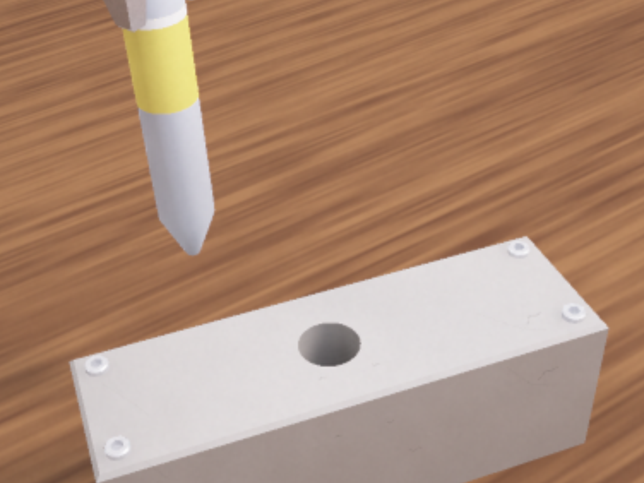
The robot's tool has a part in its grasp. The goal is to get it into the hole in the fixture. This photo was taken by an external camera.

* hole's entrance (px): (329, 344)
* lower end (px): (193, 251)
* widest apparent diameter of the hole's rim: 63 px
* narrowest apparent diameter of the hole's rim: 44 px
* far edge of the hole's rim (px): (325, 322)
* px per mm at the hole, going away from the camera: 3.3
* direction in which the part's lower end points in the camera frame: [0.06, 0.77, 0.64]
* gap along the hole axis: 2.1 mm
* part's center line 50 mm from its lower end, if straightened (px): (161, 63)
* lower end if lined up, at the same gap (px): (328, 336)
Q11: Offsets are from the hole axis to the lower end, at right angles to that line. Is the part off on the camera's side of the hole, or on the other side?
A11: the other side
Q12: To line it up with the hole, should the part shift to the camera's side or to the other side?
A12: the camera's side
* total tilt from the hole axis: 0°
